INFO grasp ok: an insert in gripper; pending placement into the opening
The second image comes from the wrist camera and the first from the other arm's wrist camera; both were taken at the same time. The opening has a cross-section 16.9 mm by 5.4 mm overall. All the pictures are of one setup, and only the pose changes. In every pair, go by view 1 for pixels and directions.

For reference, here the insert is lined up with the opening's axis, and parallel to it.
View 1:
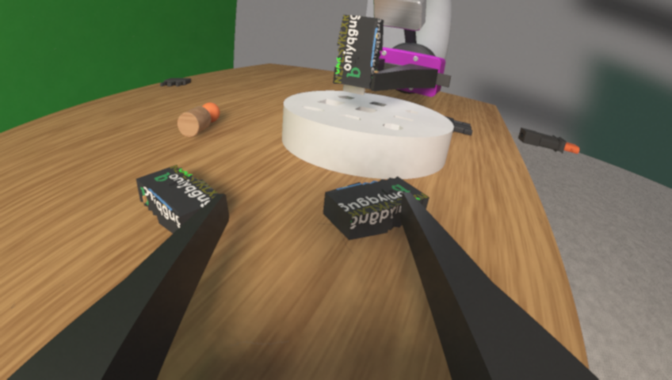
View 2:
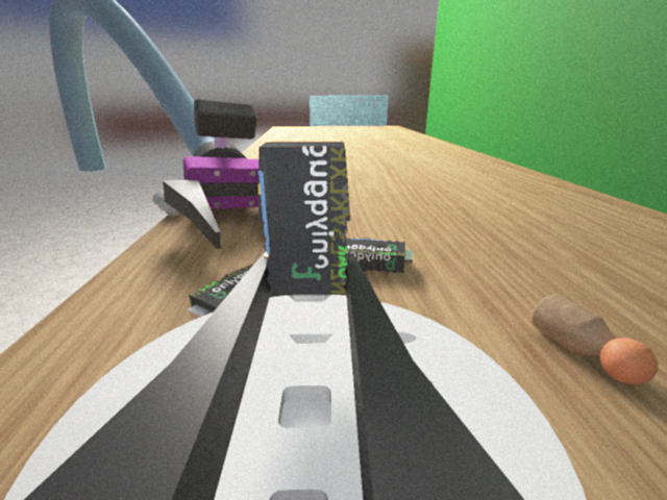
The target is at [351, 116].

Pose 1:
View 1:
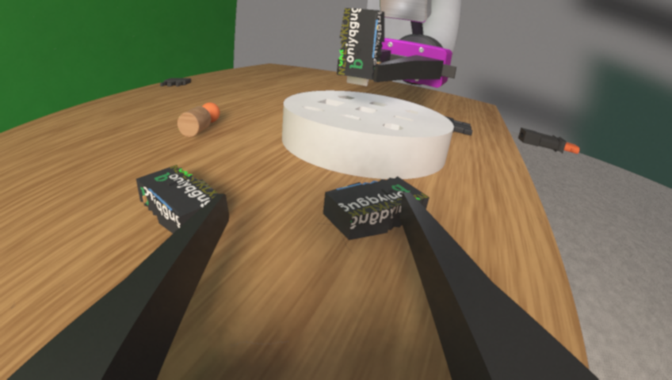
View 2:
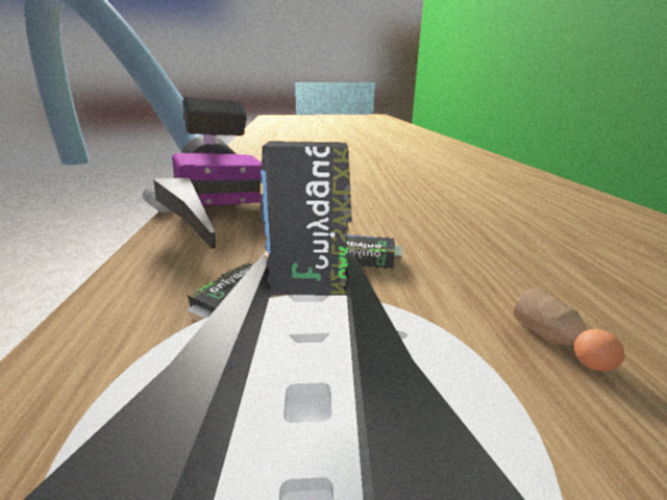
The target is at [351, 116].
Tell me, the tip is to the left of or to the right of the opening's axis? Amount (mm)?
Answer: 1.8 mm right
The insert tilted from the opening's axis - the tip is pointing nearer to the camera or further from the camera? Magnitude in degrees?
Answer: 1° further
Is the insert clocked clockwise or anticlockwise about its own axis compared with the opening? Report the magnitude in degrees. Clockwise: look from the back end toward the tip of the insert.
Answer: 2° clockwise
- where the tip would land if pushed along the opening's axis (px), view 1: [354, 115]
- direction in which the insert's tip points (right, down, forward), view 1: [-0.07, 0.87, 0.48]

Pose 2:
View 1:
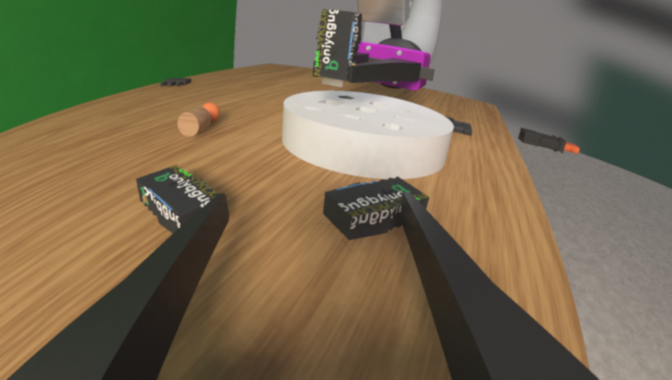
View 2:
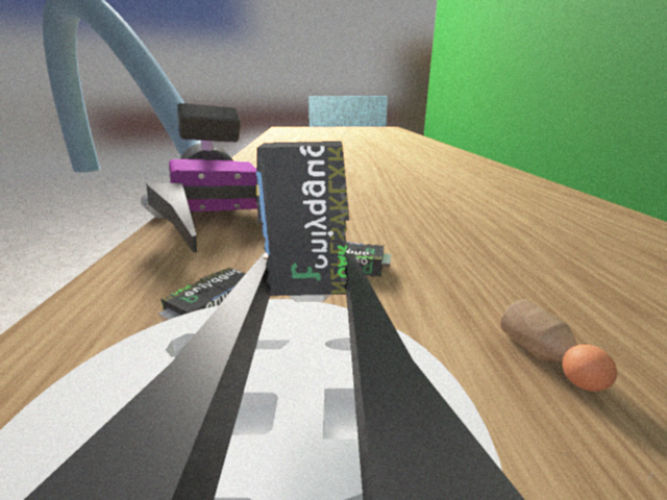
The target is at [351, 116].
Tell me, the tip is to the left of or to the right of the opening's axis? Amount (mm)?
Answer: 15.9 mm left
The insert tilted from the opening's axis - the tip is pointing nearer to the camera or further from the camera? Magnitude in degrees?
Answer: 0°
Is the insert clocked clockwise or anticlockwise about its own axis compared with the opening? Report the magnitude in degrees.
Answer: 0°
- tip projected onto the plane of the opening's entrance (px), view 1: [330, 112]
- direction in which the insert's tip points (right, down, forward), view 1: [-0.12, 0.87, 0.47]

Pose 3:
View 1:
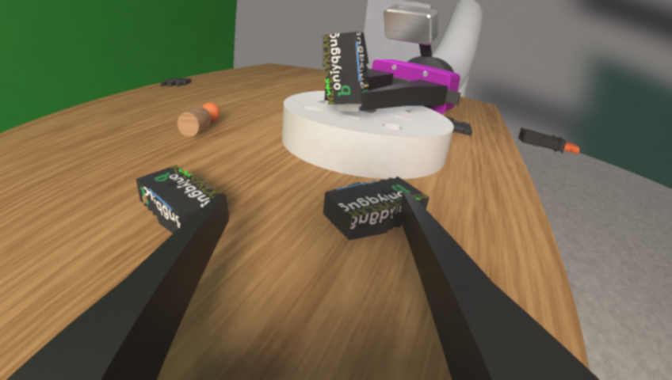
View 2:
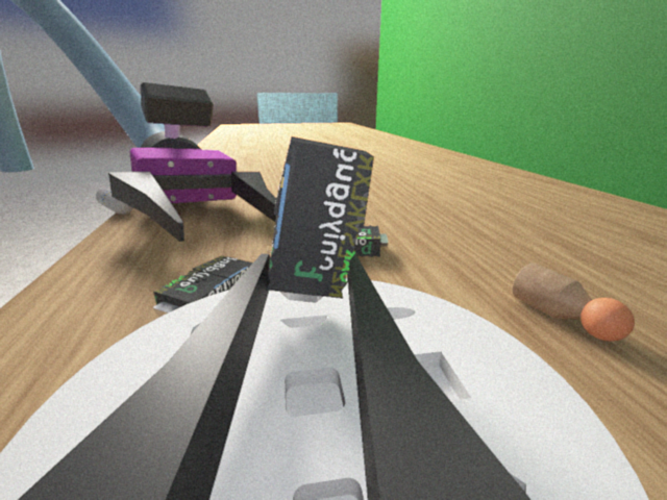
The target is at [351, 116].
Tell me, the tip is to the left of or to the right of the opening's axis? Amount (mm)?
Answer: 2.0 mm left
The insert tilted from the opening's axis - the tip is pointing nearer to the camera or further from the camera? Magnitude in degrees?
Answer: 4° nearer
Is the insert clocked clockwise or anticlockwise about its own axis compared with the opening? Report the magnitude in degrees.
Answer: 2° clockwise
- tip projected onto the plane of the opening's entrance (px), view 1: [348, 118]
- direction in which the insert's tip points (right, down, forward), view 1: [0.08, 0.92, 0.39]
